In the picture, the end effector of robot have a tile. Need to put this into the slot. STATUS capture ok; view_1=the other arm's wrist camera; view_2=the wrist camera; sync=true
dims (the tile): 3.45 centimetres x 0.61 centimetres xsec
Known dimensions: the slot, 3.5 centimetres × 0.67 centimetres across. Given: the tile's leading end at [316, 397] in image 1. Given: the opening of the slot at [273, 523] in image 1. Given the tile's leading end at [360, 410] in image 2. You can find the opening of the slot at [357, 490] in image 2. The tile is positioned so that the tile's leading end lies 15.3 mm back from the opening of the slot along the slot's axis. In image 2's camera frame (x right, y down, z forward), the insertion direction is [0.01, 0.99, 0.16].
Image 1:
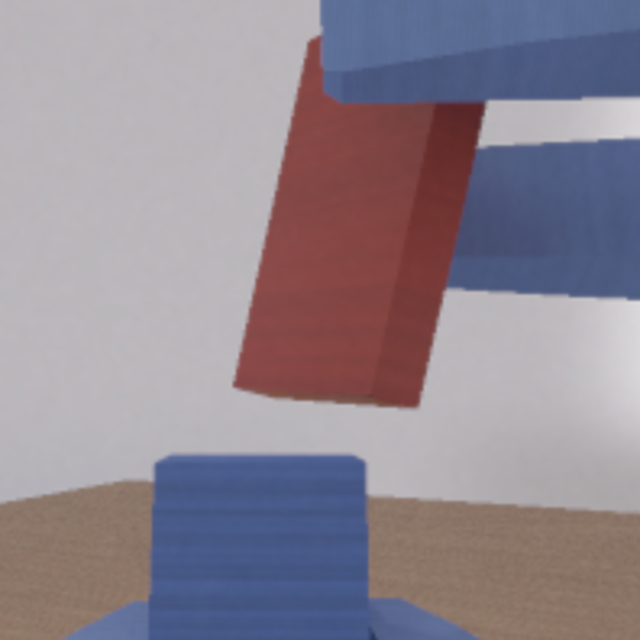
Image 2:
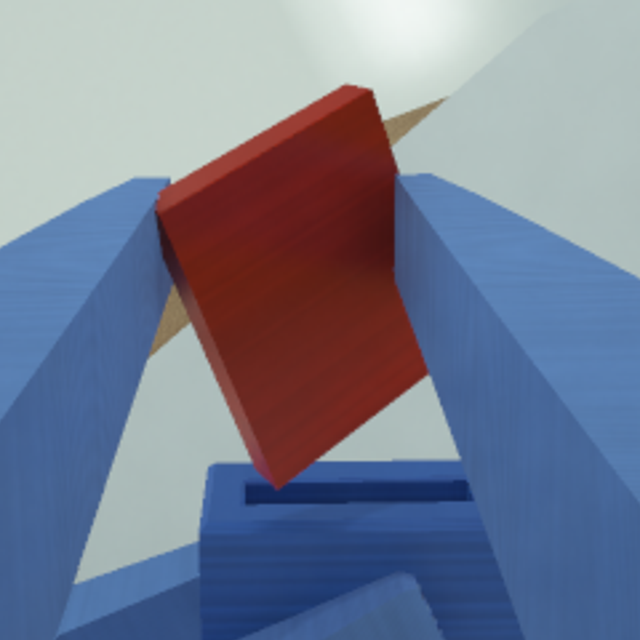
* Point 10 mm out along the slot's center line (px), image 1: [274, 440]
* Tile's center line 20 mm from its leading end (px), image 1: [353, 229]
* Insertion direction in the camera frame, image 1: [0.00, 0.96, -0.30]
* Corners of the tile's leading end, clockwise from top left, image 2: [256, 471], [431, 339], [457, 353], [278, 491]
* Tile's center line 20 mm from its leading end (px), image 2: [318, 300]
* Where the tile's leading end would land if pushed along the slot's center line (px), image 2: [360, 507]
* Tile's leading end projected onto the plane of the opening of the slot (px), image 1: [317, 523]
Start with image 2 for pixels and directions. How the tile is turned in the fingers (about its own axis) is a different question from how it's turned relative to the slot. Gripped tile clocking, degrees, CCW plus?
+33°
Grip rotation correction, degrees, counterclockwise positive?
-33°
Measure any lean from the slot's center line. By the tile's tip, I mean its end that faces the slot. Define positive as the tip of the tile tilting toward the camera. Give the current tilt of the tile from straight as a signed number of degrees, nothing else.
-15
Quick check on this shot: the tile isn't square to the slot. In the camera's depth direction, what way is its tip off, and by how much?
Away from the camera, 15°
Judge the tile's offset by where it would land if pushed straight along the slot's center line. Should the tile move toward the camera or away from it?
away
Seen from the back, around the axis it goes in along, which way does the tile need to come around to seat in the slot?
Clockwise
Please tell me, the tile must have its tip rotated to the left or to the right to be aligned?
To the left.
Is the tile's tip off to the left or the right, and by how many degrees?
The right, 17°
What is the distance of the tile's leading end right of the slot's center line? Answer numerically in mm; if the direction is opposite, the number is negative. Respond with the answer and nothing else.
+0.4
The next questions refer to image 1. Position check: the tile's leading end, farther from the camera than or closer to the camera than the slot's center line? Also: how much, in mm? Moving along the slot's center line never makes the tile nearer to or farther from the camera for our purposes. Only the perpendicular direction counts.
0.1 mm closer
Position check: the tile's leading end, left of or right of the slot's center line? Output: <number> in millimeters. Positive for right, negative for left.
+4.9
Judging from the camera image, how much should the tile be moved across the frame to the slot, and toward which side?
4.9 mm toward the left
